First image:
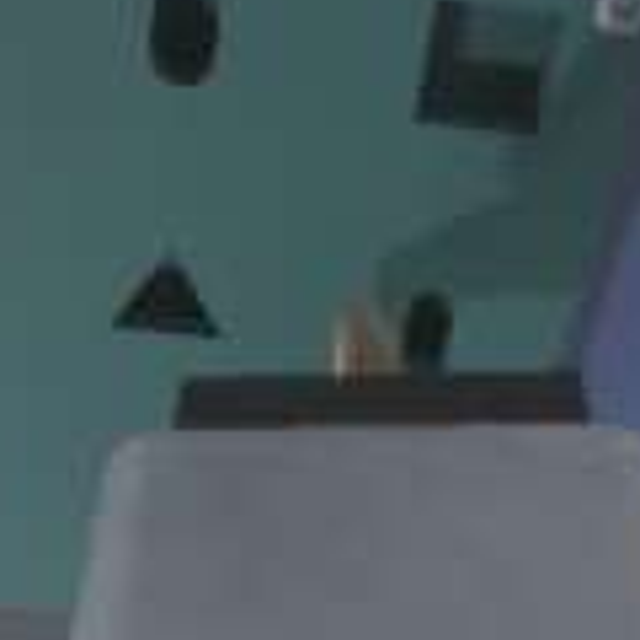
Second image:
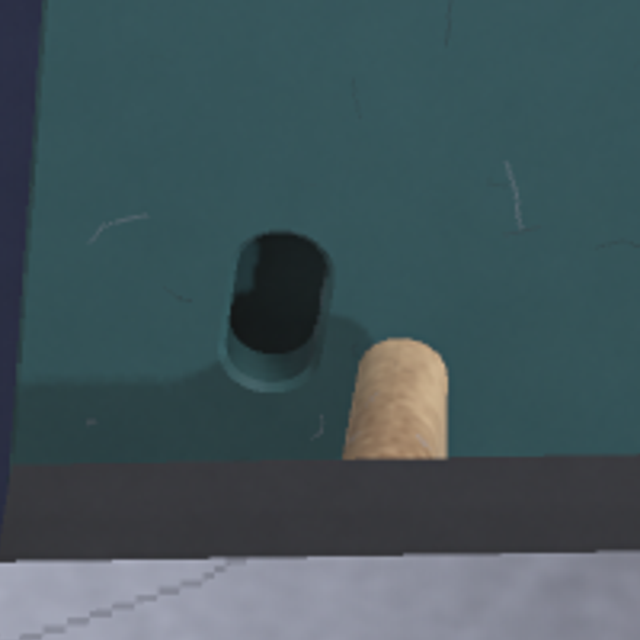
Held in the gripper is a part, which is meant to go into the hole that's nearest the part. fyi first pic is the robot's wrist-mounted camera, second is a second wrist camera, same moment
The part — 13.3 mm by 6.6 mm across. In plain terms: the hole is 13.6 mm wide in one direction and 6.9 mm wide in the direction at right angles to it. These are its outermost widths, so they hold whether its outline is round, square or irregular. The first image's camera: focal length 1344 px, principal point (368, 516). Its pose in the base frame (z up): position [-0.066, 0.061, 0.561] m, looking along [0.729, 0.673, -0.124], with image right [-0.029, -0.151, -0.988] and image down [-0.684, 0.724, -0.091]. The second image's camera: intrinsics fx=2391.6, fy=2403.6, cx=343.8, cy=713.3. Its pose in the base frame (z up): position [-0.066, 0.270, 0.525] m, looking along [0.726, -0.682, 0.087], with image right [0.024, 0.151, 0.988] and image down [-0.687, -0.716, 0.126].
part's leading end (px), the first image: (360, 349)
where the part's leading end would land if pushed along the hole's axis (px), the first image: (359, 315)
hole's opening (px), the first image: (429, 334)

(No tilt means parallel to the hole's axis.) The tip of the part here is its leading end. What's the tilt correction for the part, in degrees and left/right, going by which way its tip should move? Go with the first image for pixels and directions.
5° right
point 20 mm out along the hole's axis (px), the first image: (439, 427)

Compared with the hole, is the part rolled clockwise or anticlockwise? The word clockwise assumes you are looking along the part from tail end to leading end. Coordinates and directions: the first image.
anticlockwise
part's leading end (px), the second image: (402, 413)

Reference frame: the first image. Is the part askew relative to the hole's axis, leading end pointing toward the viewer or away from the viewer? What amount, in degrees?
0 degrees

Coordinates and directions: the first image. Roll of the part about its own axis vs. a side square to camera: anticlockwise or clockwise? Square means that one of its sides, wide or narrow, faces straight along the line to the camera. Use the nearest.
clockwise
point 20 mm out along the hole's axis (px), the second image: (263, 476)

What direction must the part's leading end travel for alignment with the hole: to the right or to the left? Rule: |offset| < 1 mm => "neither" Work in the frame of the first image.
right

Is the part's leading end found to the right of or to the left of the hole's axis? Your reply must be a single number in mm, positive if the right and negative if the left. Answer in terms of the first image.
-9.5
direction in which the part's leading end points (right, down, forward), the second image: [0.11, -0.69, 0.72]

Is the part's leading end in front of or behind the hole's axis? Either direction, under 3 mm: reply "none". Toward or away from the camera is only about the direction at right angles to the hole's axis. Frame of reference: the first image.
in front

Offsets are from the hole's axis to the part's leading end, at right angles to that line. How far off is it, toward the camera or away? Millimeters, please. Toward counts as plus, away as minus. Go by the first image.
+4.1 mm
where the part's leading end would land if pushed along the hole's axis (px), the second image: (403, 352)
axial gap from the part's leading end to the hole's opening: 7.8 mm
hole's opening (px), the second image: (275, 313)
